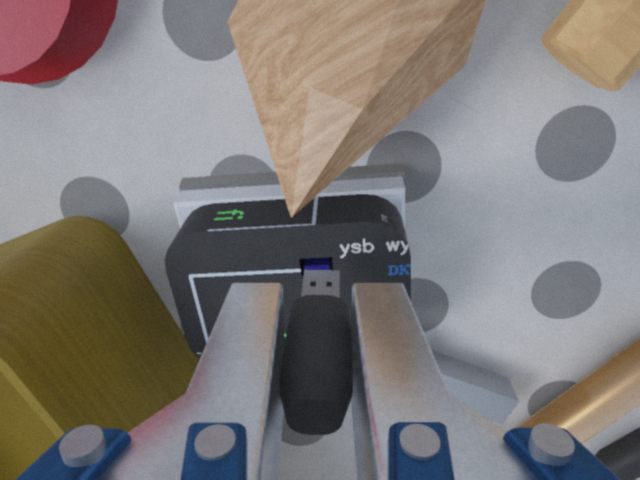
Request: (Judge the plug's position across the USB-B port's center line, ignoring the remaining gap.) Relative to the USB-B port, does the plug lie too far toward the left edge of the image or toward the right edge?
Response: It lies too far toward the right edge.

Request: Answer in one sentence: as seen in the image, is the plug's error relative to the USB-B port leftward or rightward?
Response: Its error is rightward.

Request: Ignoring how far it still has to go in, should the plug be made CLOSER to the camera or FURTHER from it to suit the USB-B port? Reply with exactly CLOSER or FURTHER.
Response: FURTHER

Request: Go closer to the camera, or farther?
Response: Farther.

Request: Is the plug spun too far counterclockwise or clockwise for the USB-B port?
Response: Clockwise

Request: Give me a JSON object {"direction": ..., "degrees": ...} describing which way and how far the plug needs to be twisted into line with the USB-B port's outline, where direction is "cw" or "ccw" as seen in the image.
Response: {"direction": "ccw", "degrees": 4.9}

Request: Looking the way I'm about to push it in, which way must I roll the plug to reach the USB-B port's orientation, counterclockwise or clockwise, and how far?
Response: Counterclockwise, 4.9°.
